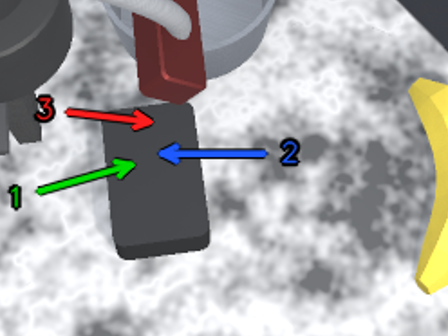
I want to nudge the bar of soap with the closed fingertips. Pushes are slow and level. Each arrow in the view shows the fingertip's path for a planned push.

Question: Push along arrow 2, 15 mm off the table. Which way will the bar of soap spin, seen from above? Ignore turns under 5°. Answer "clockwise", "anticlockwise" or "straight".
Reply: anticlockwise
